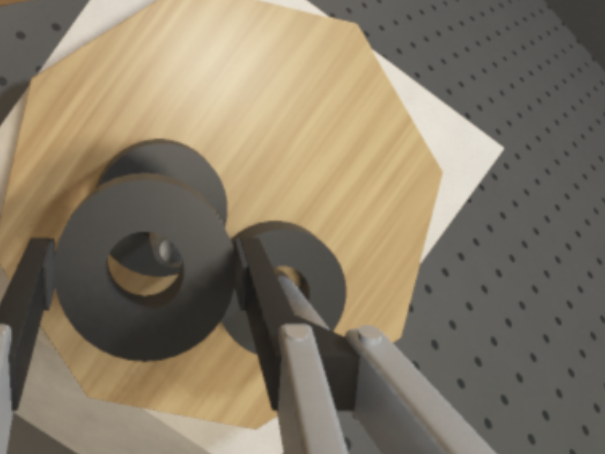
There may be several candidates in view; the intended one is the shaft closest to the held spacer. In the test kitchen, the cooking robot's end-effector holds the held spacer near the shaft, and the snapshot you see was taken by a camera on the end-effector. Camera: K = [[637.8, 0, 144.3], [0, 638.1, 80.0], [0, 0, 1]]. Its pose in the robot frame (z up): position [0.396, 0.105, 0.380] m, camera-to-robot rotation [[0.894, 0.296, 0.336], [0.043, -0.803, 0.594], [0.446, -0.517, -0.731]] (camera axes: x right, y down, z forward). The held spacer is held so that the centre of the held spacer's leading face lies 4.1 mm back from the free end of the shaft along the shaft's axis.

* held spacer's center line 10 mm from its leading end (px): [144, 268]
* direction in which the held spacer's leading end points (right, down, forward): [0.00, -0.01, 1.00]
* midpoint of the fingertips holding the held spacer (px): [144, 259]
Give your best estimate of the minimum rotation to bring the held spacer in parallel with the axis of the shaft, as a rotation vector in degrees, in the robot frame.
[2, 3, 3]
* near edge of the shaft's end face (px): [170, 236]
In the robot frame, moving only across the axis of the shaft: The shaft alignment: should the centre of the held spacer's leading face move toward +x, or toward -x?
+x
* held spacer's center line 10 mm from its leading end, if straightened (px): [147, 270]
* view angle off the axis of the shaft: 19°
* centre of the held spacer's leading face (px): [144, 258]
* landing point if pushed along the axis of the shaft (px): [143, 253]
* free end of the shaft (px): [173, 249]
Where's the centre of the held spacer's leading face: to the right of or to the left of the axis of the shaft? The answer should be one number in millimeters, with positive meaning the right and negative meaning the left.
-9
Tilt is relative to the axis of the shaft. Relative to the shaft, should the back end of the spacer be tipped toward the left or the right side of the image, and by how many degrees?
Toward the right side, 3 degrees
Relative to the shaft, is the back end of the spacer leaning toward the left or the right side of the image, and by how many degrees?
Toward the left side, 3 degrees
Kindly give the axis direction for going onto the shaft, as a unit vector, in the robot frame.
[0.26, 0.64, -0.72]
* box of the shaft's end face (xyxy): [159, 236, 187, 263]
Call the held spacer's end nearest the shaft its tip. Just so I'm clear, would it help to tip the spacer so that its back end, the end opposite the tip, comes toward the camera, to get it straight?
No
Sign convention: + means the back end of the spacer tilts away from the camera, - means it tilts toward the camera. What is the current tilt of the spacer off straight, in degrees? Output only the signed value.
-4
